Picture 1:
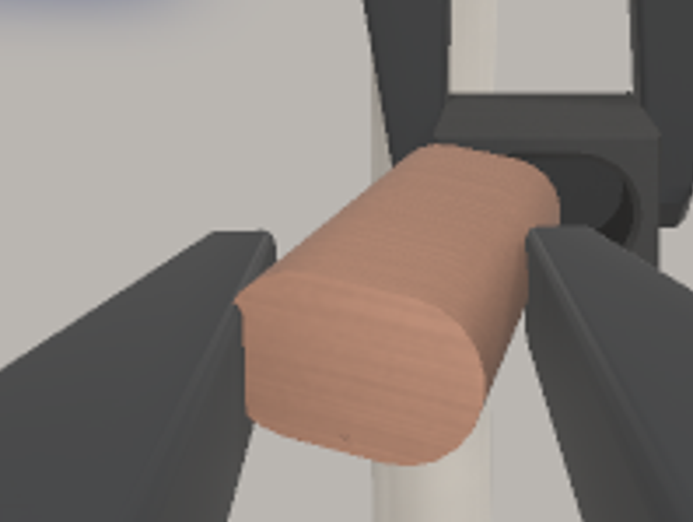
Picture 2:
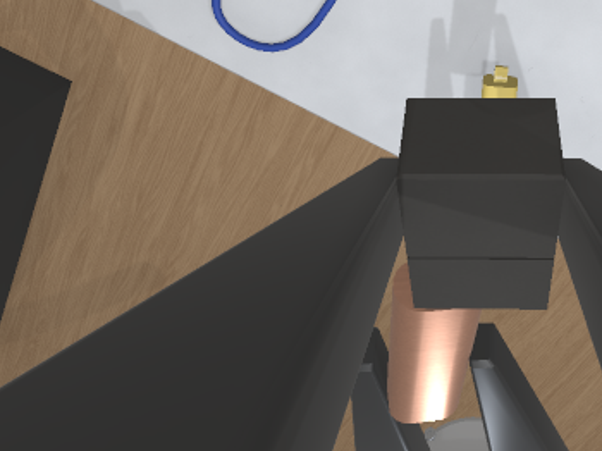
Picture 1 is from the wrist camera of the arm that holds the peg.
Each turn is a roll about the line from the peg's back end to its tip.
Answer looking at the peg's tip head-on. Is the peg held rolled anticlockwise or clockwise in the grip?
Anticlockwise

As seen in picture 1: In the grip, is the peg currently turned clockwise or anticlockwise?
Clockwise

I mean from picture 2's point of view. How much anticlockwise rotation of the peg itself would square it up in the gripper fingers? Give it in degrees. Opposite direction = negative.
-11

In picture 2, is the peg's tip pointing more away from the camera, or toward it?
Toward
